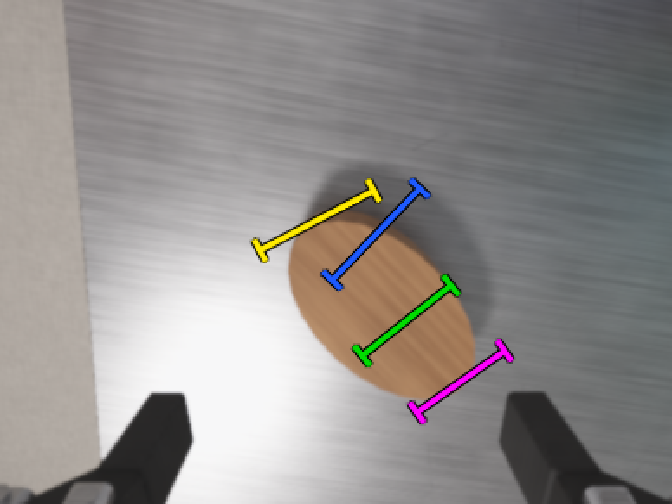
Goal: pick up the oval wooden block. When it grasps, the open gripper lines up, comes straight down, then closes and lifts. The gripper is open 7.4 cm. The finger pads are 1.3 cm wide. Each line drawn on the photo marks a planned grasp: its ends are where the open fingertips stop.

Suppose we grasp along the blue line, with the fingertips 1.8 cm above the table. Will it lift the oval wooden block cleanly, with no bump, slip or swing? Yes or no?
No
